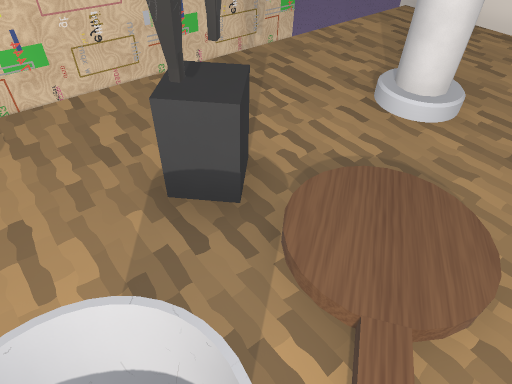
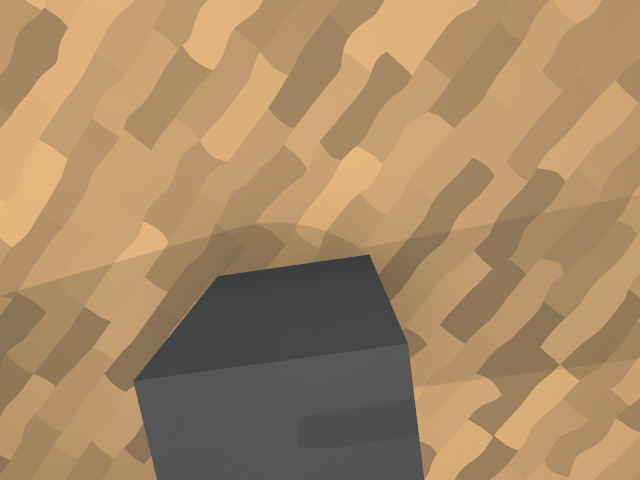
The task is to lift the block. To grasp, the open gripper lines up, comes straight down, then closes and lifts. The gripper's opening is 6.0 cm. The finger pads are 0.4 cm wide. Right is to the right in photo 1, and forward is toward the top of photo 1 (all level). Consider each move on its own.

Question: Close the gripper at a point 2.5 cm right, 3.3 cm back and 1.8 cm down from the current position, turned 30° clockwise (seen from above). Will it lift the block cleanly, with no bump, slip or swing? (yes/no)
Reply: no

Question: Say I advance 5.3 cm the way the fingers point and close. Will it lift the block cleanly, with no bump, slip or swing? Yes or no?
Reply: No

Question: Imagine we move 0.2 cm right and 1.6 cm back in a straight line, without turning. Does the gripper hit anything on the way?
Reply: No

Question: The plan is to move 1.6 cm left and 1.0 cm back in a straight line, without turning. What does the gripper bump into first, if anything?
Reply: Nothing

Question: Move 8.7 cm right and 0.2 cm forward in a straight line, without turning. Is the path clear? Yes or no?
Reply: Yes
